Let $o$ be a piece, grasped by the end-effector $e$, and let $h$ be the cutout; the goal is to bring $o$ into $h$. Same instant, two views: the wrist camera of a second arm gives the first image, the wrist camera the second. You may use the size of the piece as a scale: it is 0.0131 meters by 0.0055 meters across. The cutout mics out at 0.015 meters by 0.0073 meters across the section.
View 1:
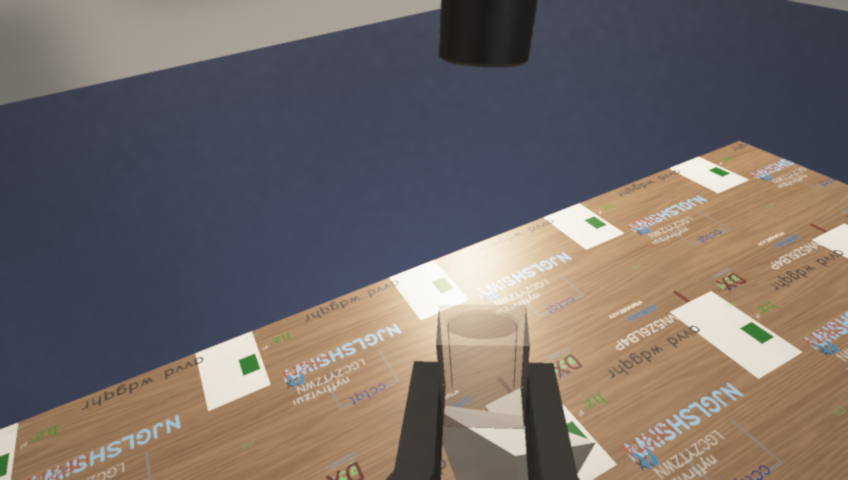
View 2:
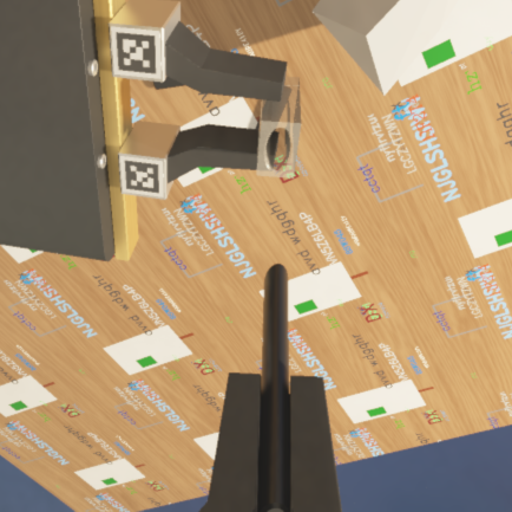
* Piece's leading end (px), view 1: (482, 61)
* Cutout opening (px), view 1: (482, 324)
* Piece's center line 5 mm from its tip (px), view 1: (486, 26)
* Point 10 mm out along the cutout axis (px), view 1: (481, 290)
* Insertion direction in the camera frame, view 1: [0.09, 0.77, 0.64]
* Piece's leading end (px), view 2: (275, 280)
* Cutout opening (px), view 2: (278, 150)
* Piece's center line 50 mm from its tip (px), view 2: (274, 494)
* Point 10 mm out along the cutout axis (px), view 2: (277, 168)
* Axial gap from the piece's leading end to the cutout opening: 57 mm
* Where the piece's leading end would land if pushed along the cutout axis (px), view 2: (277, 151)
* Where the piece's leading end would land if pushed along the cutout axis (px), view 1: (484, 324)

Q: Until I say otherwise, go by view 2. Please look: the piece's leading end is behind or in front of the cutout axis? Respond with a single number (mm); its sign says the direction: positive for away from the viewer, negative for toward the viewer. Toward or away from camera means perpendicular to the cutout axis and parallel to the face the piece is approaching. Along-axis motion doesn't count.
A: 1

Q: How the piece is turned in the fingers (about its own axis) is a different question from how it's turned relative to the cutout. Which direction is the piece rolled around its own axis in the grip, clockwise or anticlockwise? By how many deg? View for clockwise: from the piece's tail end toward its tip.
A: Clockwise, 5°

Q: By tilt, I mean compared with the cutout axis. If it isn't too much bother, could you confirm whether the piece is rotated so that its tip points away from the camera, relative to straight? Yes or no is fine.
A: No

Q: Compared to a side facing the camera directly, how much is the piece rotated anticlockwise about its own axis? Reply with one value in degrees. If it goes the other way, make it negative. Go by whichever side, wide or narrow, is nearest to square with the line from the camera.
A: -5

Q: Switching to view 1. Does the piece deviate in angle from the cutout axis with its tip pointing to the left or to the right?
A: Left

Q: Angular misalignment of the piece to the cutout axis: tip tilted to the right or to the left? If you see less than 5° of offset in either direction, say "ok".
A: Left
